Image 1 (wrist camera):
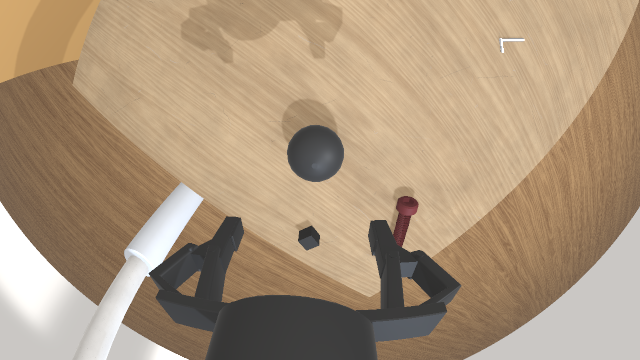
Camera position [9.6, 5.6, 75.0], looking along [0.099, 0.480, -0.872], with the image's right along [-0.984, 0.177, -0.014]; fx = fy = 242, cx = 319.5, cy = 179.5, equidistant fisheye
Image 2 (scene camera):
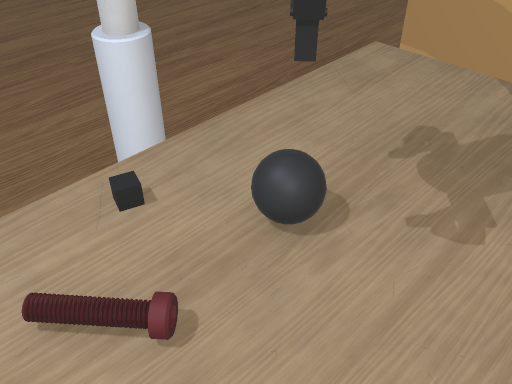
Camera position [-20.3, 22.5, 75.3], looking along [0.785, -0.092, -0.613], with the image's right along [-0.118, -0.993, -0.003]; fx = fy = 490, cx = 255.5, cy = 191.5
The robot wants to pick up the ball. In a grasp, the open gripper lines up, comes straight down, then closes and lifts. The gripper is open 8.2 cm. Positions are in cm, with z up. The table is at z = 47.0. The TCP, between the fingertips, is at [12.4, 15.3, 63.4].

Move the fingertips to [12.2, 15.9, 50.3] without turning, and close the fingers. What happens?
It's held firmly, and lifts cleanly.
